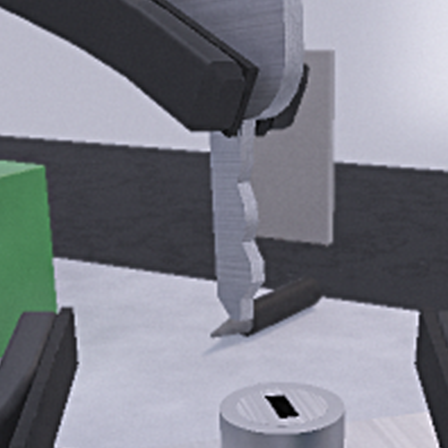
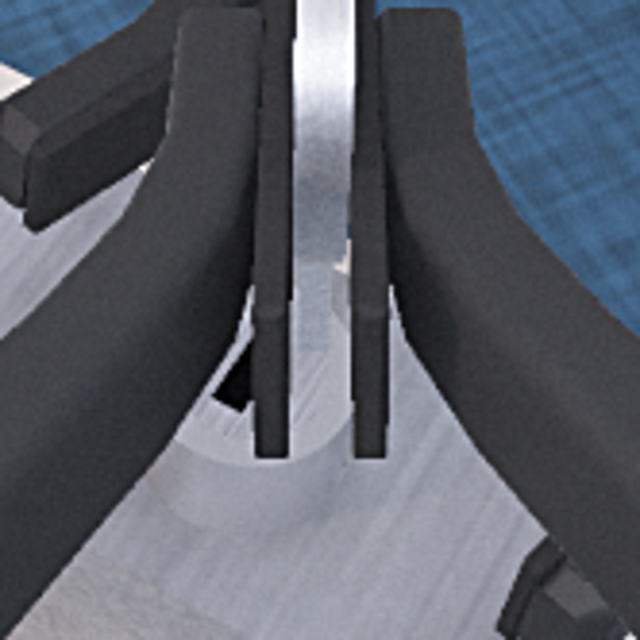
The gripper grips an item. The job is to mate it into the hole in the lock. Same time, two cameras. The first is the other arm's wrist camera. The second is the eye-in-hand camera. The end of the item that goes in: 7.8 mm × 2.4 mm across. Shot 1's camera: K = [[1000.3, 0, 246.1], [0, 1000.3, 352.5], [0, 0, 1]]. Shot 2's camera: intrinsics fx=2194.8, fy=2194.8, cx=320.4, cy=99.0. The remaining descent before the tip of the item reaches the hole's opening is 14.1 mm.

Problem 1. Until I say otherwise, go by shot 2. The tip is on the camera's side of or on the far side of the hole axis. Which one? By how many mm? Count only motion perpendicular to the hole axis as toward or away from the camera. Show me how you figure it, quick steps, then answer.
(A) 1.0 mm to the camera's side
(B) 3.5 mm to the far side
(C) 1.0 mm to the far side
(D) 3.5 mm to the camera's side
Shot 2: tip at x=313, y=322, hole at x=251, y=369
Shot 1: tip at x=242, y=318, hole at x=282, y=406
Let g be the gap along the axis, d the offset away from shot 2's camera, and s the offset to the right in shot 2
s ≈ 4.5 mm
In shot 2 it looks 4.4 mm out along the axis: 0.53 g + 0.85 d - 0.02 s = 4.4
In shot 1 it looks 12.9 mm out along the axis: 0.91 g - 0.32 d - 0.25 s = 12.9
Solving: g = 14.2 mm, d = -3.5 mm
Answer: D

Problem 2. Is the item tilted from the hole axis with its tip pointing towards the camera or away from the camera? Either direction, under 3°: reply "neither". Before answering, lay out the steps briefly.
Tip at x=313, y=322
30 mm back along its center line: x=320, y=129
If it were straight, that would be at x=354, y=86
The difference has a component of 45.0 px towards the camera
At about 11.31 px/mm, that's 45.0 / 11.31 = 4.0 mm
Its back end leans asin(4.0 / 30) = 8° that way, so its tip points away from the camera
Answer: Away

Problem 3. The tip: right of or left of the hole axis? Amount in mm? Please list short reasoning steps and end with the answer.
Tip at x=313, y=322, hole at x=251, y=369
Gap along the axis ≈ 14.1 mm
Pushed straight in, it lands at x=298, y=412
Its miss has a component of 53.1 px right
Scale that way ≈ 11.71 px/mm
Offset = 53.1 / 11.71 = 4.5 mm
Answer: Right, 4.5 mm

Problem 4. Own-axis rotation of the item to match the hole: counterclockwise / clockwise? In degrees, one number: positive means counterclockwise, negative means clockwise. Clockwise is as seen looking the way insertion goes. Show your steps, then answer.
Across its tip, its midline runs from x=298, y=321 to x=328, y=322
Matched to the hole, that would run from x=300, y=315 to x=326, y=328
So it's rolled about 28° counterclockwise
Answer: -28

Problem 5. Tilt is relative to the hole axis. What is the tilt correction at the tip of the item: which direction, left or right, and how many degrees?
Left, 4°
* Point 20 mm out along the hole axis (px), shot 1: x=281, y=279
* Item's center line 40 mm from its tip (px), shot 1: x=228, y=32
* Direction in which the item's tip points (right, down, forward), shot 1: [0.05, 0.97, 0.22]
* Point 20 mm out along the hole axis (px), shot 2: x=269, y=235
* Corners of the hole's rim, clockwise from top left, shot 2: x=259, y=325, x=291, y=341, x=242, y=414, x=210, y=397
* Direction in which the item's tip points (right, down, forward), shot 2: [-0.02, 0.52, 0.85]
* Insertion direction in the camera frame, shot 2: [-0.10, 0.62, 0.78]
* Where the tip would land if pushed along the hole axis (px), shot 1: x=244, y=406

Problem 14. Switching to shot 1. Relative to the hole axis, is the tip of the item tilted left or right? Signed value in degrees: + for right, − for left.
2

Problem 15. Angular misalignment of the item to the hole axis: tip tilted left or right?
Right
